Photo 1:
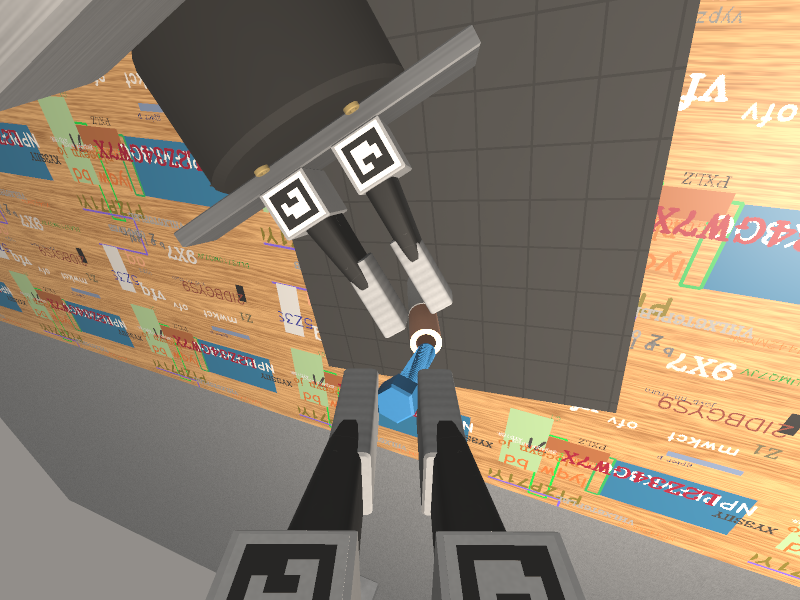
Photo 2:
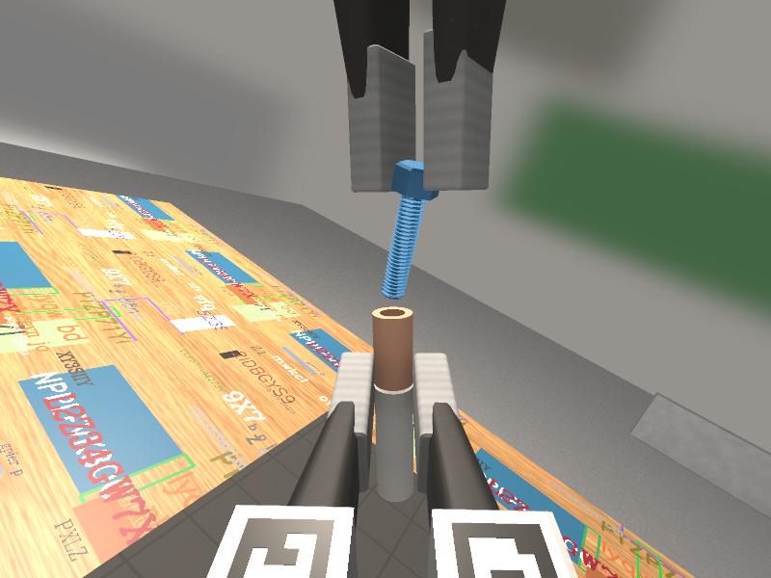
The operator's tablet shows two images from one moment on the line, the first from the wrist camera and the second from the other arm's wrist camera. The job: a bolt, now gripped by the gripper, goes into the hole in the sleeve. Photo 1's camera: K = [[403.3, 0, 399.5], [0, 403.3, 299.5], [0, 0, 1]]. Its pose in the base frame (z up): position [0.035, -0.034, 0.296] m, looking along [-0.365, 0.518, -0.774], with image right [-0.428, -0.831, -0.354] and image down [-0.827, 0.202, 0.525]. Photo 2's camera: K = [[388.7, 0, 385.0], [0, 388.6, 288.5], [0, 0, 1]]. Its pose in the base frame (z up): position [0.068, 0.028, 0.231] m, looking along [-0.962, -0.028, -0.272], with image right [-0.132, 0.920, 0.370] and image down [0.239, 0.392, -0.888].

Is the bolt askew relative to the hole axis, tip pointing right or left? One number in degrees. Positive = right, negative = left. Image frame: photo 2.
-12
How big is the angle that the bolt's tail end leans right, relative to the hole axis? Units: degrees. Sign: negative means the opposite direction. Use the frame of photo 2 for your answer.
+12
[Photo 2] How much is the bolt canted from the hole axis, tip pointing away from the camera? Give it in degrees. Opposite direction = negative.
+15
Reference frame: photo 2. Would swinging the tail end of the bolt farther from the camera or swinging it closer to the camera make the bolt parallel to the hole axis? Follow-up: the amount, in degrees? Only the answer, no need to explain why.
farther, 15°
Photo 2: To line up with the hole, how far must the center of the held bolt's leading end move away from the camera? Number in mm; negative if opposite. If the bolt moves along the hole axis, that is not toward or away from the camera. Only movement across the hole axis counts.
-0.1
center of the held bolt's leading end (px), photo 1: (426, 351)
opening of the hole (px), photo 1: (425, 343)
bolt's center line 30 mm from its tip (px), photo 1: (396, 400)
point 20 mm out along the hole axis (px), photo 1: (430, 378)
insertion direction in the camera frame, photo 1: [0.00, -0.40, 0.92]
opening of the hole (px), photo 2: (392, 312)
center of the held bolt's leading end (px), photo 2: (392, 293)
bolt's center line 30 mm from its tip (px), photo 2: (418, 176)
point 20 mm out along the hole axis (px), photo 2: (391, 234)
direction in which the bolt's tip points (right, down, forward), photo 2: [-0.18, 0.86, 0.48]
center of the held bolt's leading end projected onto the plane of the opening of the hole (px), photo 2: (392, 312)
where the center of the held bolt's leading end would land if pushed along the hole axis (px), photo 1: (425, 343)
